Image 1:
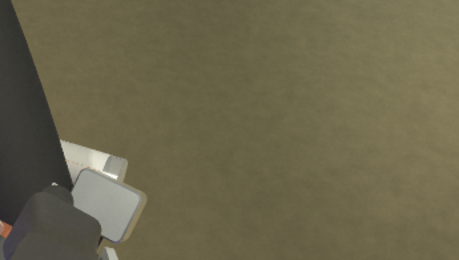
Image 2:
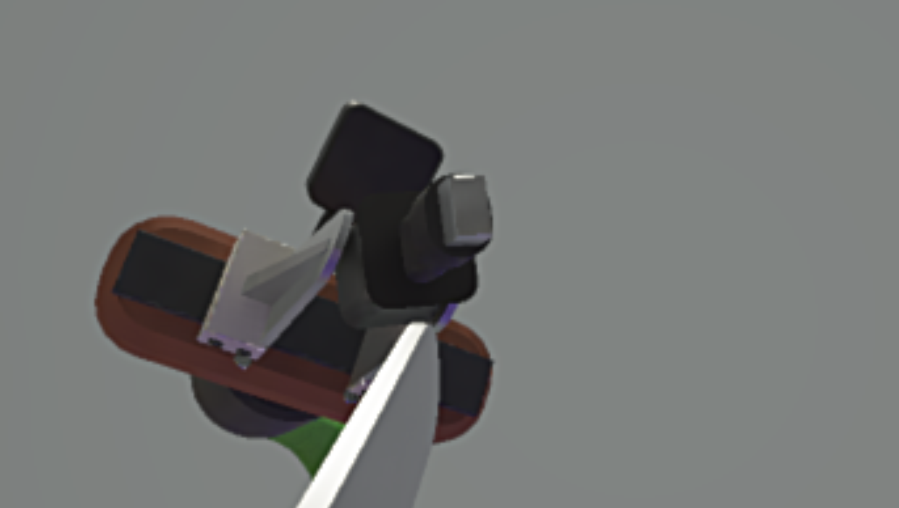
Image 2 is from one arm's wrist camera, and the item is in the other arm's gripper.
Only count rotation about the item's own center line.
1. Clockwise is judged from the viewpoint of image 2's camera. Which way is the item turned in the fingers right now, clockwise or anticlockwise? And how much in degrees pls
anticlockwise, 25.9 degrees

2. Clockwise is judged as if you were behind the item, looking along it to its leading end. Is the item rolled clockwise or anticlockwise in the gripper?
clockwise
